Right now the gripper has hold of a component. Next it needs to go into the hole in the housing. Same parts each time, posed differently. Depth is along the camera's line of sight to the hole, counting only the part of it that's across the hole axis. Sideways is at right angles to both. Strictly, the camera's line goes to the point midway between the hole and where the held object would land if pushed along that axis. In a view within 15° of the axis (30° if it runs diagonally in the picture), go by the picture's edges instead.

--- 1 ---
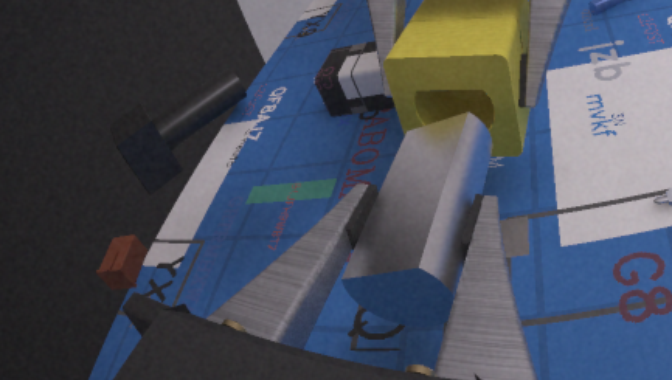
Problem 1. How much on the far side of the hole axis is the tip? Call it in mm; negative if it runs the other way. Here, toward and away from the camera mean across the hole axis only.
-2

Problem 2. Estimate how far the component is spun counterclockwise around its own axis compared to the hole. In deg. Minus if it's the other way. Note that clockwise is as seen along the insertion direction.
+18

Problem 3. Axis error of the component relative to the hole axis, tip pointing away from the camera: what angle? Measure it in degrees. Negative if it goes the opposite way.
+3

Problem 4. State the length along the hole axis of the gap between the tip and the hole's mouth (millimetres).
17 mm

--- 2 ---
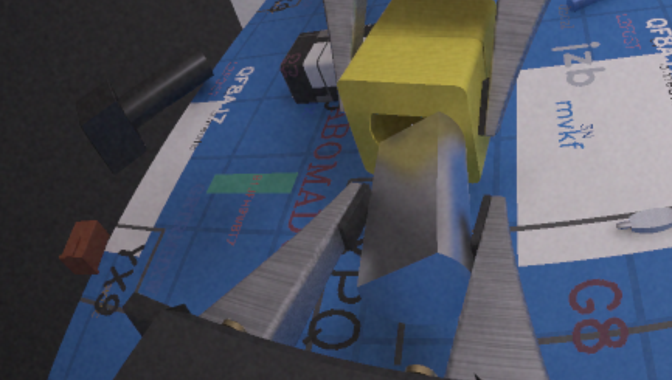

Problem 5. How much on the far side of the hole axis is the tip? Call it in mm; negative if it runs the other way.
-2

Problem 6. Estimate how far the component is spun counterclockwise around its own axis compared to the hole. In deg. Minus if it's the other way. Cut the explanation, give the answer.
+25

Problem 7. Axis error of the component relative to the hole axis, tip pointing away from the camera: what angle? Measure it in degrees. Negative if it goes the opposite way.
+15

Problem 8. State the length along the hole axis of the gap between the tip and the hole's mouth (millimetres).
4 mm

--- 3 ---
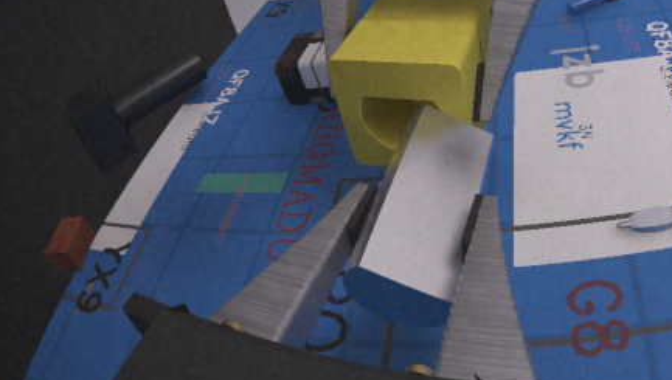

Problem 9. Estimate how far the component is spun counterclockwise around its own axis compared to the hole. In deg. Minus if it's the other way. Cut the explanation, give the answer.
-28

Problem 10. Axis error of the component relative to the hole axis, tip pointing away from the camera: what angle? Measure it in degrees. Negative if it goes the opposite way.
0

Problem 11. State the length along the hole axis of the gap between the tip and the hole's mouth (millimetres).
0 mm

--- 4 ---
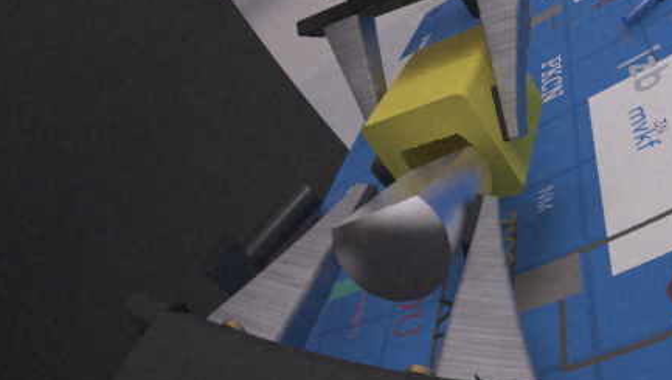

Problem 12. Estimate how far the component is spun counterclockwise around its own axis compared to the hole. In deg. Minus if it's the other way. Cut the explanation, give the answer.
+1

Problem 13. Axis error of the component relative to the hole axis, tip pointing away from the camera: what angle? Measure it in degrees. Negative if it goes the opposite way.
+27

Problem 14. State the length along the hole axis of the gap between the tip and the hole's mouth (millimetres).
7 mm

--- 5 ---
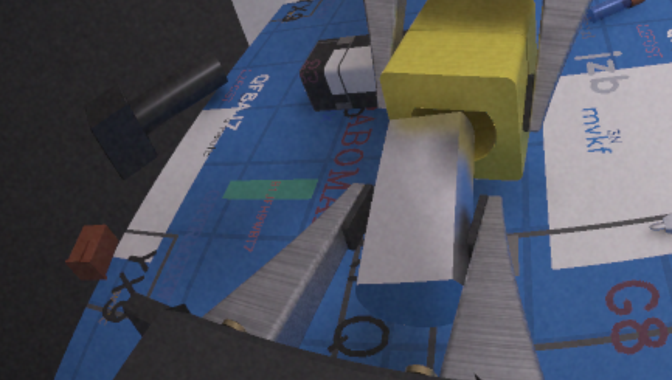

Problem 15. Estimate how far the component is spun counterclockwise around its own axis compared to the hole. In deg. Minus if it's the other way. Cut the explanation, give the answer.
+5

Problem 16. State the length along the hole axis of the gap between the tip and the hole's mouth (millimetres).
5 mm

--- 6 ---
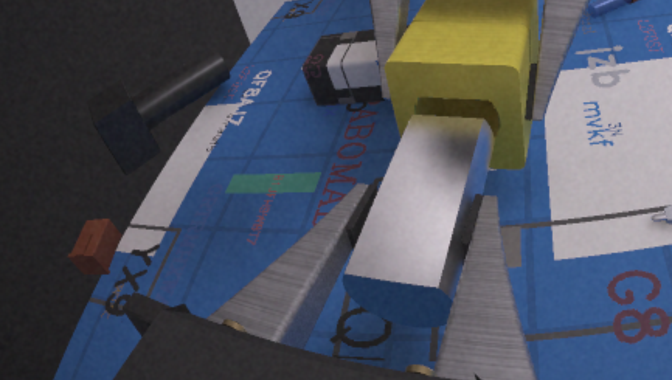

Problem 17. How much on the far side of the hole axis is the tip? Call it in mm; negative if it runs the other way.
0

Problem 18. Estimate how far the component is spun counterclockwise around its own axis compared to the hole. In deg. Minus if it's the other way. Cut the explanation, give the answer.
0

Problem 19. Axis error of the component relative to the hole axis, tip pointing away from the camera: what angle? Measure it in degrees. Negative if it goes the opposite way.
0

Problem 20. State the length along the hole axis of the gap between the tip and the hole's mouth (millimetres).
8 mm

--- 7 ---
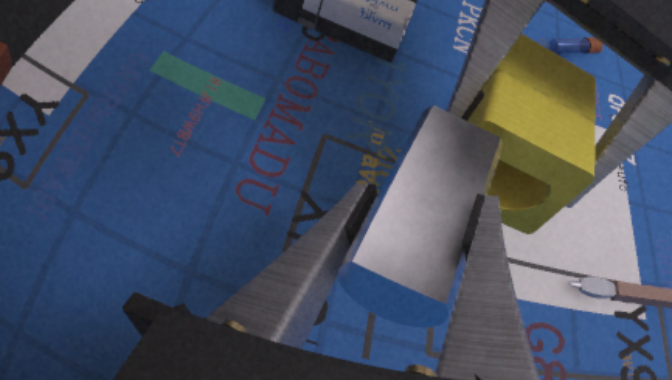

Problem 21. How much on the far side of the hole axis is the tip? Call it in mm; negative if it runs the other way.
-18

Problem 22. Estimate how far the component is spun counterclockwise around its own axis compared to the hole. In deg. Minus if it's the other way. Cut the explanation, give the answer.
+8

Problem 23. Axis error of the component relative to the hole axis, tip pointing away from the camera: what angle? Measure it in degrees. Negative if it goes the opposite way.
+2

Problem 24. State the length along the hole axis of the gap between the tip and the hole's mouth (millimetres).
3 mm

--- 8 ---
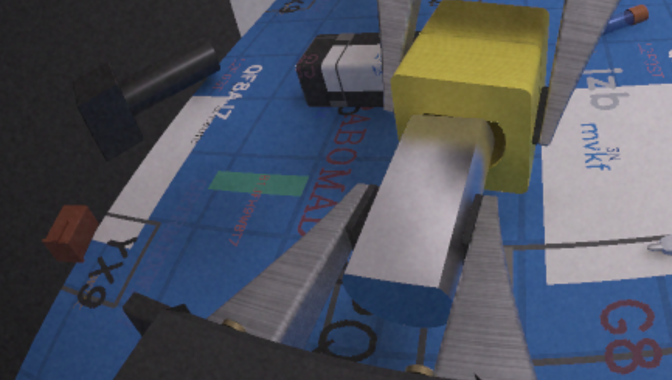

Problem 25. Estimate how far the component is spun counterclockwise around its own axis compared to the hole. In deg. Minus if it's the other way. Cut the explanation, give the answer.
+4

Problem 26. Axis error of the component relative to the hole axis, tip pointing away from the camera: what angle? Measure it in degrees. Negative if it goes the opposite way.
-1

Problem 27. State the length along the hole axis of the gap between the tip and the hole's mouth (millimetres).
1 mm
